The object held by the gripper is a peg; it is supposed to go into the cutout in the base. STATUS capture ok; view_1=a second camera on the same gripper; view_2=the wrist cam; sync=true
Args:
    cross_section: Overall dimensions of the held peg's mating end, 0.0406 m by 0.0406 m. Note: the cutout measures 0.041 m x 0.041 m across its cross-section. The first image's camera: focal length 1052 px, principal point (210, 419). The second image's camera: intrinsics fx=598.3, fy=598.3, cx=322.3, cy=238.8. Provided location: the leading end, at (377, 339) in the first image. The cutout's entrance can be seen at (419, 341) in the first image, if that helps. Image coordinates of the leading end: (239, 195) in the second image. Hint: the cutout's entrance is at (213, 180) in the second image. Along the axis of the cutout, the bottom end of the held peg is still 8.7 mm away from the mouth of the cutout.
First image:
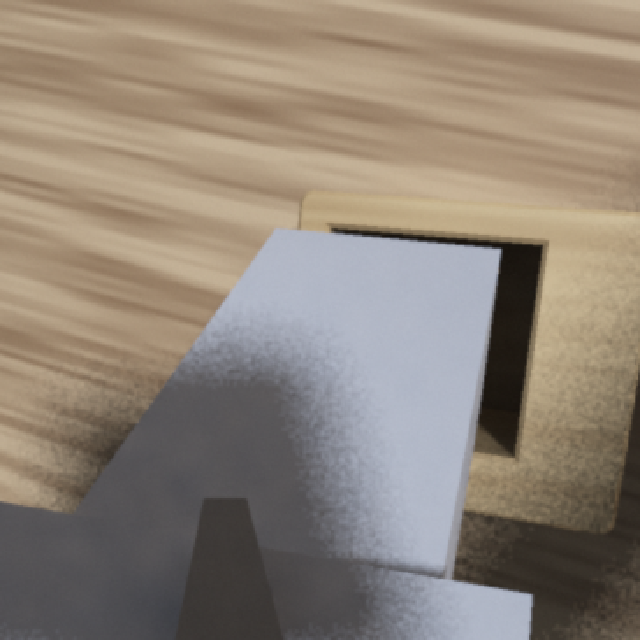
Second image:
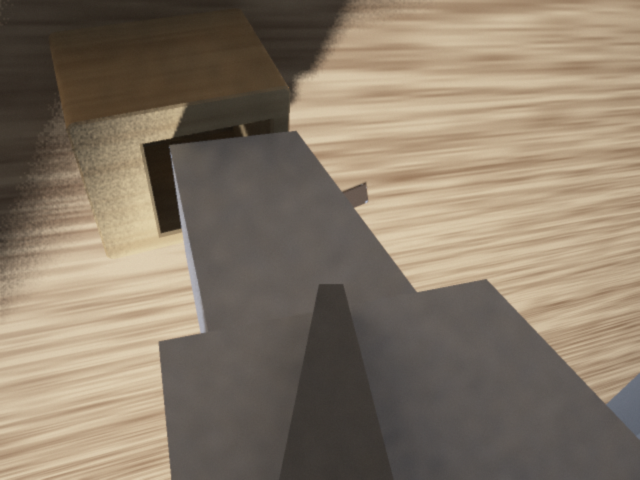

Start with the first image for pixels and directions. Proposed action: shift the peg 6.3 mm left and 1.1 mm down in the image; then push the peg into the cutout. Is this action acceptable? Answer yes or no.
No. That move goes the wrong way. Swing the peg's tail end 4 deg left and 19 deg up in the image, pivoting on its leading end. Move the peg 6.3 mm right and 1.1 mm down in the image. Then push it straight in.
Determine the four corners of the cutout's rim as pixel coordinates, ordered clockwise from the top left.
(328, 227), (542, 245), (513, 459), (310, 428)
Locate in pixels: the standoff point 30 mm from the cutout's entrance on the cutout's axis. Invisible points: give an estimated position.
(384, 360)
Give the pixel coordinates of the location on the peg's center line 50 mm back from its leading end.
(324, 479)
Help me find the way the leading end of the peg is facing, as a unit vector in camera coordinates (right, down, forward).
[0.29, -0.49, 0.82]
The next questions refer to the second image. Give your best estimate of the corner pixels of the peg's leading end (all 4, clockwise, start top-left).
(169, 145), (296, 130), (300, 238), (185, 256)
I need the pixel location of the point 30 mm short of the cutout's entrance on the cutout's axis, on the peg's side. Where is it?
(239, 244)
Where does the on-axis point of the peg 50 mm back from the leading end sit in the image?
(271, 274)
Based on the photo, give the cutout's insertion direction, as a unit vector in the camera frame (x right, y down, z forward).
[-0.37, -0.71, 0.60]
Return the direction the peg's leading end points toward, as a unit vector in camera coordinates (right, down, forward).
[-0.29, -0.48, 0.83]
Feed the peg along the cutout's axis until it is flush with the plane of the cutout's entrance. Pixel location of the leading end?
(232, 178)
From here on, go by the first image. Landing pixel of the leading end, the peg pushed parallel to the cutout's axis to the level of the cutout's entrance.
(388, 334)
